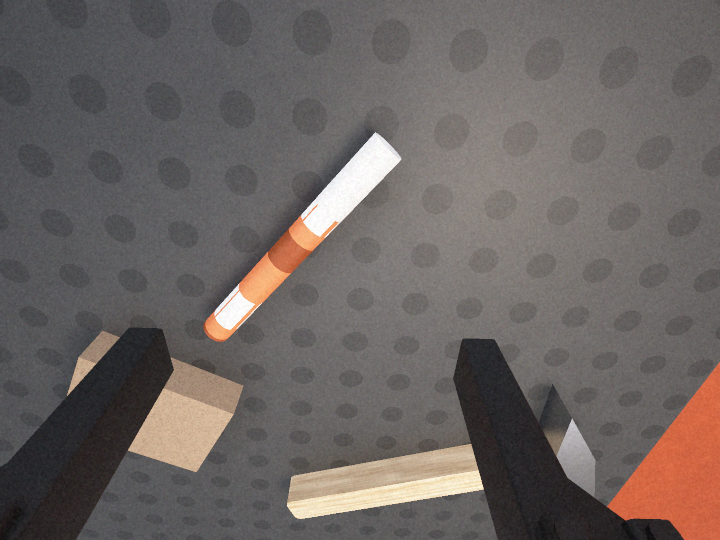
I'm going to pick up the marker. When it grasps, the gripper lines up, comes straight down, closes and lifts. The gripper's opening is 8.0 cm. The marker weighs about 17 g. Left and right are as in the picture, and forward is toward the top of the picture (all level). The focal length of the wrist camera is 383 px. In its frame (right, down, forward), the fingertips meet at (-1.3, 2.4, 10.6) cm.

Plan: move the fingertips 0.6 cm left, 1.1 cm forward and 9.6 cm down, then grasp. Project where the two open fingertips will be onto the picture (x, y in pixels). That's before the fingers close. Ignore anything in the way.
(236, 194) and (404, 200)

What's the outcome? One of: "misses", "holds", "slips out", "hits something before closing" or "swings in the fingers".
holds
